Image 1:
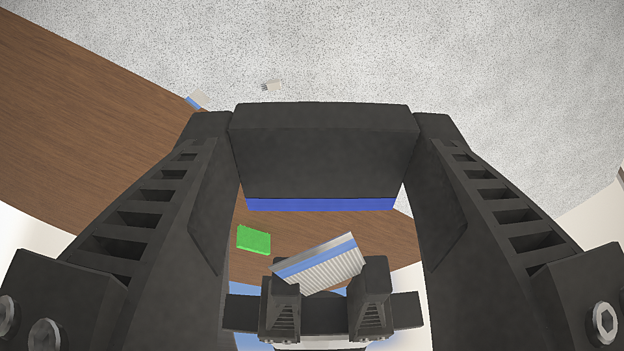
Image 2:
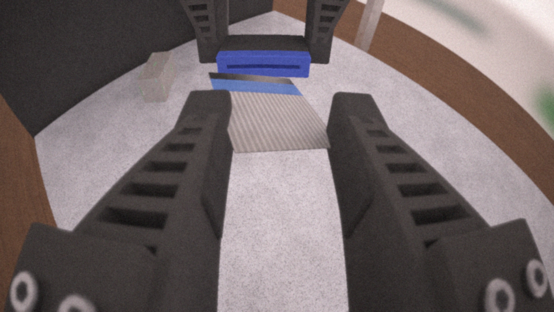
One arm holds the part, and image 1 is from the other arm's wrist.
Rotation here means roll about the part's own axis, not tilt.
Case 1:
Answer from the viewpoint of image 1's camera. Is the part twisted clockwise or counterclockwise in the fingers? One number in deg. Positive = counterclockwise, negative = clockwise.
17
